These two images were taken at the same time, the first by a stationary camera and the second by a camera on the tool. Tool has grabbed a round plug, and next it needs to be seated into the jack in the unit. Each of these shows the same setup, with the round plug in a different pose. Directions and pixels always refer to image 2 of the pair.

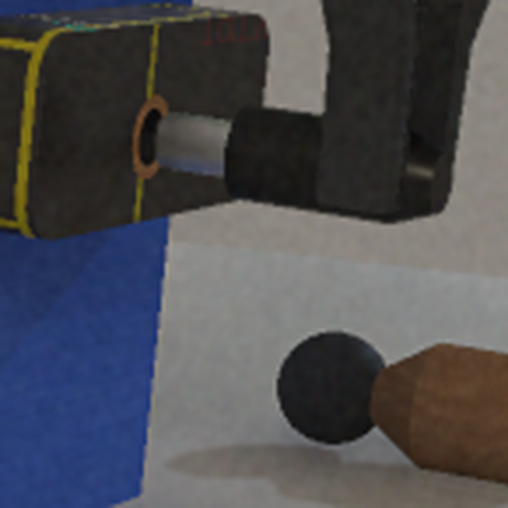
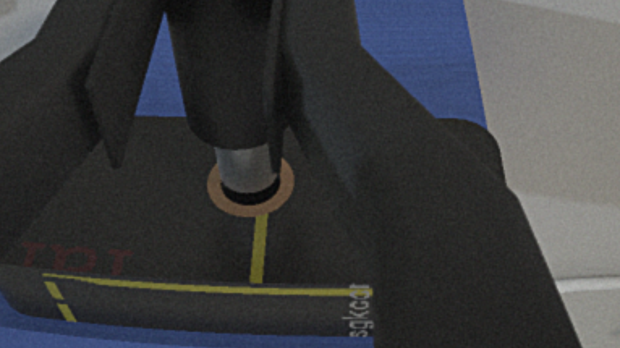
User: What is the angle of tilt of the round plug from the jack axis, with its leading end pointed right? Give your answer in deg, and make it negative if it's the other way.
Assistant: 0
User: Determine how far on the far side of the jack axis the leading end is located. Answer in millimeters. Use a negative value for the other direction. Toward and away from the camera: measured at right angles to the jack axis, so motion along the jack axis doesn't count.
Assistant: 0.0
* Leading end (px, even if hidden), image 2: (249, 175)
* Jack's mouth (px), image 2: (250, 181)

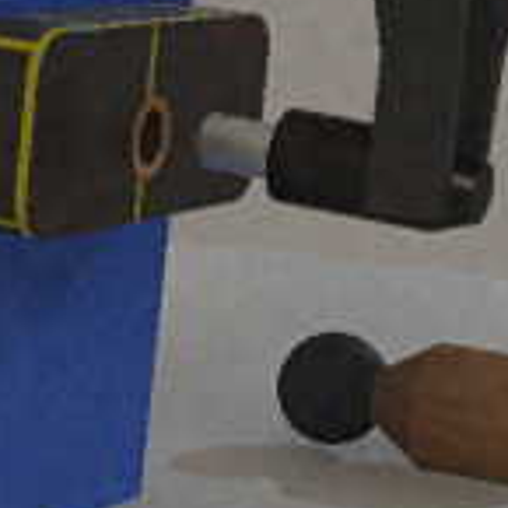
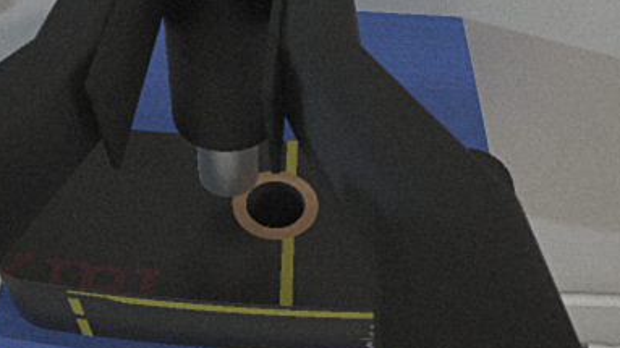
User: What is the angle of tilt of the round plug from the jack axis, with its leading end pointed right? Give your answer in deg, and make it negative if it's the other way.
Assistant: 0
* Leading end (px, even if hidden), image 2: (229, 179)
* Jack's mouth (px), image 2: (275, 204)

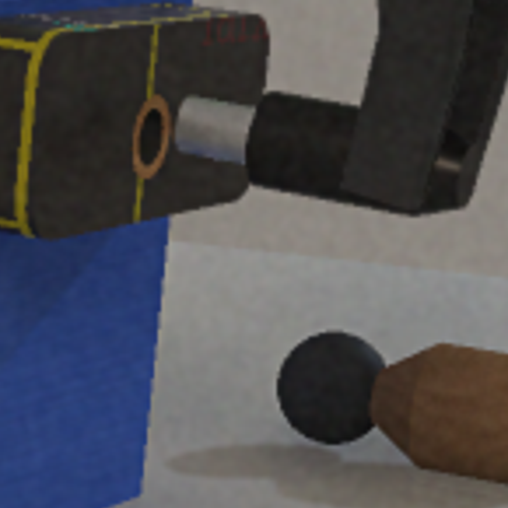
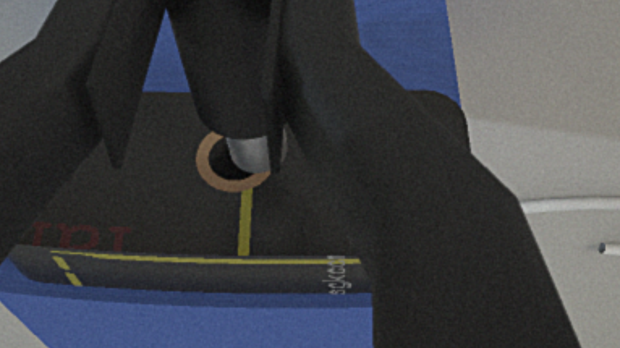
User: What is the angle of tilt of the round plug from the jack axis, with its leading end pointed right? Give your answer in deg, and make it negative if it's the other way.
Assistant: 2
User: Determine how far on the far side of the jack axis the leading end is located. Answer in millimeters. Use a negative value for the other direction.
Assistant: -4.4
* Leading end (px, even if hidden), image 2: (260, 153)
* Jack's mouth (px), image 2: (235, 156)

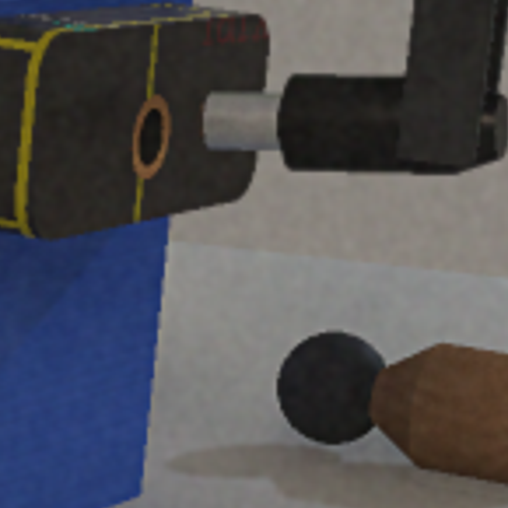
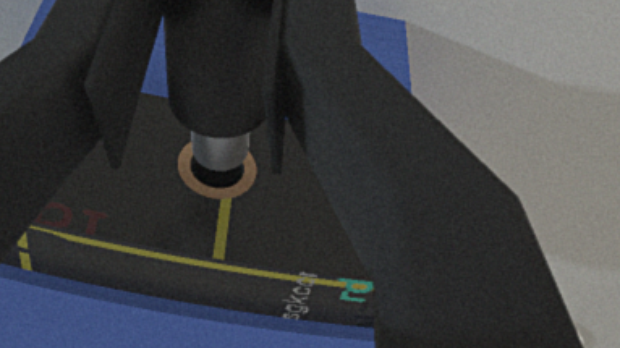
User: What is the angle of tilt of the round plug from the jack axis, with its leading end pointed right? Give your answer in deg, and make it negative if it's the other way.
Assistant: 6
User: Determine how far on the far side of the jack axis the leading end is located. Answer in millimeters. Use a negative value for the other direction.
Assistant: -3.7
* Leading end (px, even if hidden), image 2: (220, 151)
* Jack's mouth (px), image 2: (217, 166)

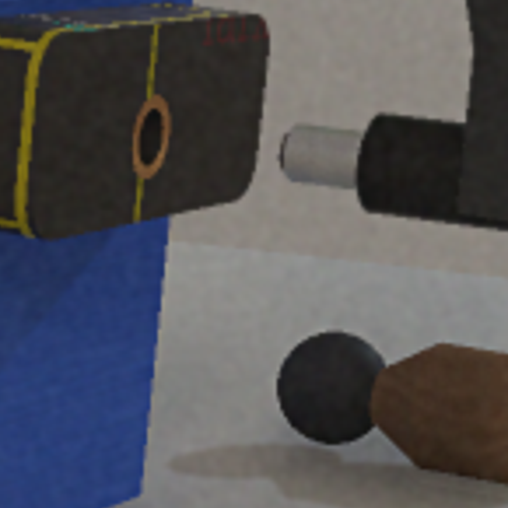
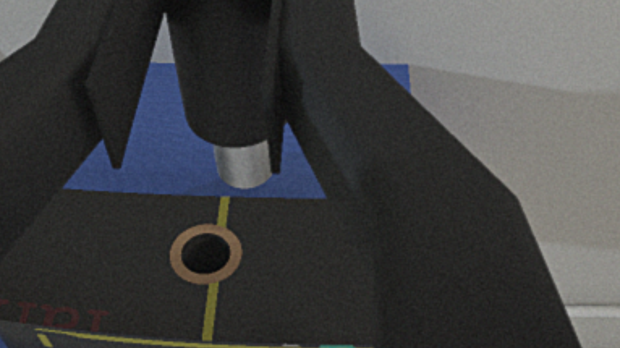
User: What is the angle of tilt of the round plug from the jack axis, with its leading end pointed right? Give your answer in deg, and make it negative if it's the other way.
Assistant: 0
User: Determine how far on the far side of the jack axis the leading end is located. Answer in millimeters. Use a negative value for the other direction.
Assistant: -5.1
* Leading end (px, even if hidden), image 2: (246, 170)
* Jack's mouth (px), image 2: (205, 253)
